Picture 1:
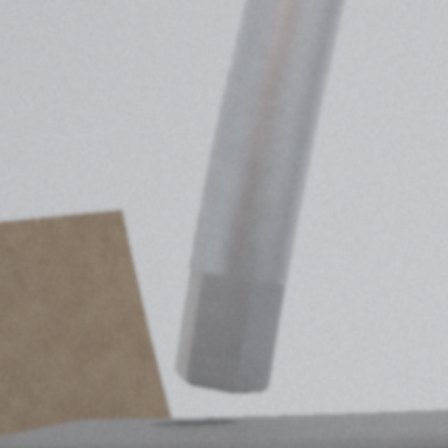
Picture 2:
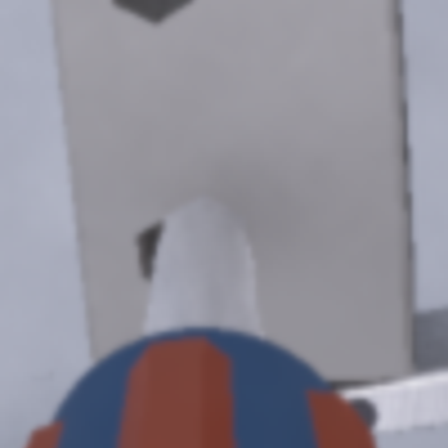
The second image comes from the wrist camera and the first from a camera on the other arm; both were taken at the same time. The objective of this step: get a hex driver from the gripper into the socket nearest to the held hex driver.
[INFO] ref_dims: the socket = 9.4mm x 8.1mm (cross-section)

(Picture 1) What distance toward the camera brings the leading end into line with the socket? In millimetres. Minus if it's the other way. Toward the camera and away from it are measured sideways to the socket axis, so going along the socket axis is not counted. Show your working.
Picture 1: leading end at (220, 384), socket at (194, 423)
Picture 2: leading end at (203, 238), socket at (177, 255)
Let g be the gap along the axis, d the offset away from picture 1's camera, and s the offset to the right in picture 1
s ≈ 2.6 mm
In picture 1 it looks 3.4 mm out along the axis: 1.0 g + 0.06 d = 3.4
In picture 2 it looks 2.1 mm across the axis (right is positive): -0.86 d - 0.5 s = 2.1
Solving: g = 3.6 mm, d = -4.0 mm
=> -4.0
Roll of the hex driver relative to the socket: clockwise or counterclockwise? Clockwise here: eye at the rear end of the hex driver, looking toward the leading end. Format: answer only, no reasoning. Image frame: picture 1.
Clockwise
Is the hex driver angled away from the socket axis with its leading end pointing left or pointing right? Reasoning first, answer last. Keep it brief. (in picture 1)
Leading end at (220, 384)
30 mm back along its center line: (281, 61)
If it were straight, that would be at (221, 67)
The difference has a component of 56.6 px right
At about 10.59 px/mm, that's 56.6 / 10.59 = 5.3 mm
Its rear end leans asin(5.3 / 30) = 10° that way, so its leading end points left
=> Left
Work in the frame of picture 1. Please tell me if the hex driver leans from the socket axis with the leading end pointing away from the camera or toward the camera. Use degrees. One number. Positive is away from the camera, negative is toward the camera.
9
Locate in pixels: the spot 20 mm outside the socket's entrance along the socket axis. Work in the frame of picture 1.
(190, 214)
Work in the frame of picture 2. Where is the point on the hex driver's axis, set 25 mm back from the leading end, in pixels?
(203, 290)
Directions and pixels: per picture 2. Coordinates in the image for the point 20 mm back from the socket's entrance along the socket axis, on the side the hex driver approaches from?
(152, 338)
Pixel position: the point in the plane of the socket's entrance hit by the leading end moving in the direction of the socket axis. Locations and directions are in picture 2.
(207, 225)
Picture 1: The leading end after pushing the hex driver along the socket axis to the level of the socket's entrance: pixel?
(221, 424)
